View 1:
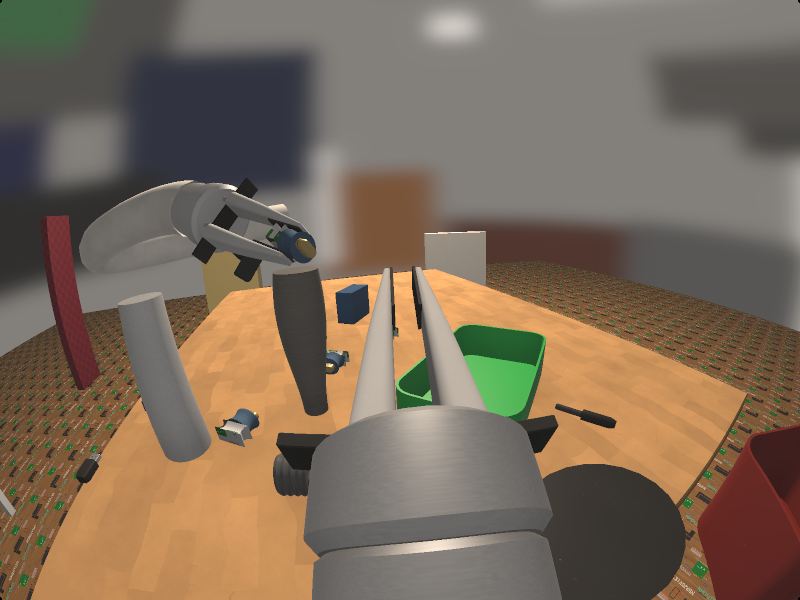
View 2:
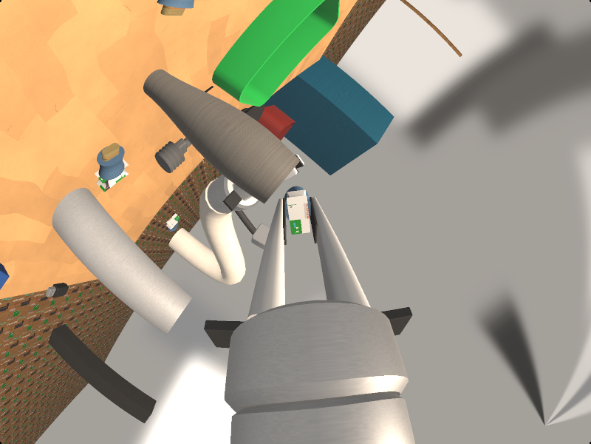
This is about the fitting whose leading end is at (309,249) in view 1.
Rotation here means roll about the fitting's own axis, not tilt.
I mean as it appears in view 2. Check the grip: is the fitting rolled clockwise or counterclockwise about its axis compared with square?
counterclockwise
